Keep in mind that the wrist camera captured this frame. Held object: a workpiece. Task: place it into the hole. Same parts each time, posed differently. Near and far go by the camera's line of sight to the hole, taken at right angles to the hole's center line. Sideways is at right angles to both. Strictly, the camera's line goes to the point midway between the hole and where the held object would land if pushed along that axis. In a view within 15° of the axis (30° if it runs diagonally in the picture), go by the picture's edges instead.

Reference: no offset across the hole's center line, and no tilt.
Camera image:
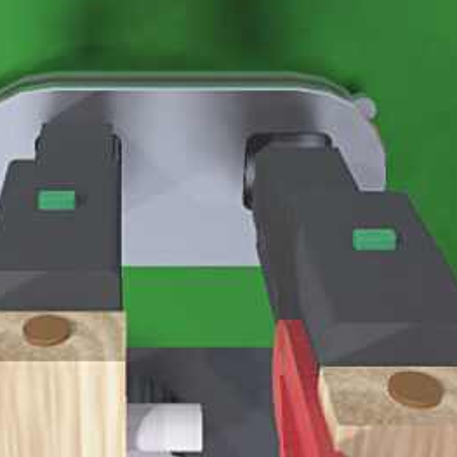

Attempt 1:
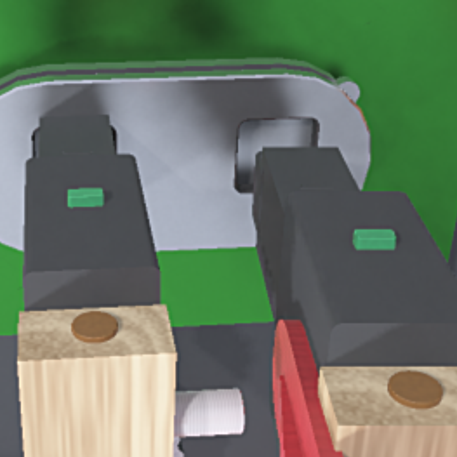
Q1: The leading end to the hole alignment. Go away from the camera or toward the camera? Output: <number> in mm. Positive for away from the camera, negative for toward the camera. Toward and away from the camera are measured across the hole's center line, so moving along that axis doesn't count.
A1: 0.0
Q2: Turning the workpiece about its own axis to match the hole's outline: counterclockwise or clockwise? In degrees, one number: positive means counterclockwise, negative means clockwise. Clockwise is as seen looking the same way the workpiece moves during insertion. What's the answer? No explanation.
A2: 0
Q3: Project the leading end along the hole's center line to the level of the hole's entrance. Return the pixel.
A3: (276, 156)

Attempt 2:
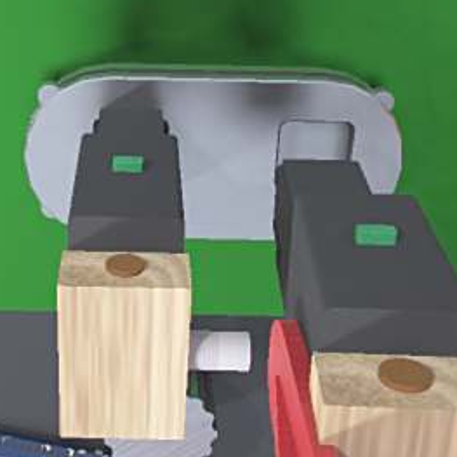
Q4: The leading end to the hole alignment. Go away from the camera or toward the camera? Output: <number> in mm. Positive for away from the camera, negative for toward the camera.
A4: 5.2
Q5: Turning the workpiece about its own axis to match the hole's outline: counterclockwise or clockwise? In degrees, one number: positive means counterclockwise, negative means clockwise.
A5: -1
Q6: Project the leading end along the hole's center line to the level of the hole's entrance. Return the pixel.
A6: (290, 141)

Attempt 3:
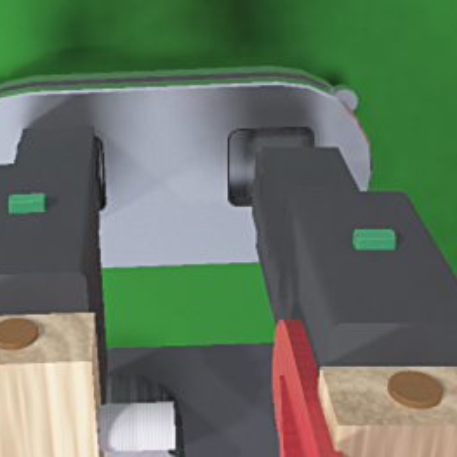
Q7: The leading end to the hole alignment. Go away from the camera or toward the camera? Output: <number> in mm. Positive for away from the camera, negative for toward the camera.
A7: -2.1
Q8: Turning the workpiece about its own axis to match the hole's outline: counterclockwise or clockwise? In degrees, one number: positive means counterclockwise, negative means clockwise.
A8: 2
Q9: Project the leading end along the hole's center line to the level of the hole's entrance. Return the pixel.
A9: (286, 173)

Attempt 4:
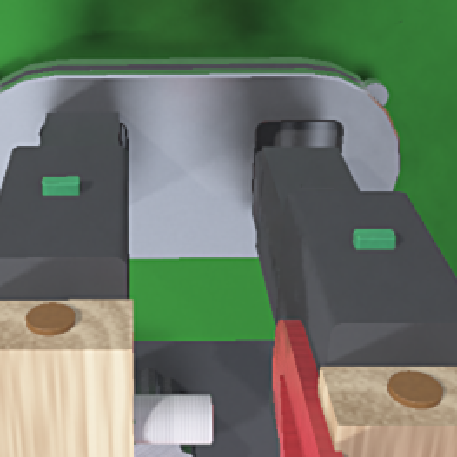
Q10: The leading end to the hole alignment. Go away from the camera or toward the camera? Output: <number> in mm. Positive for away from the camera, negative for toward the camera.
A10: -2.8
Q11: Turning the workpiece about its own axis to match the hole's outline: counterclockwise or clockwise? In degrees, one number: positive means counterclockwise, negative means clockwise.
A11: 1
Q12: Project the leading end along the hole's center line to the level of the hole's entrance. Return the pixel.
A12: (288, 178)
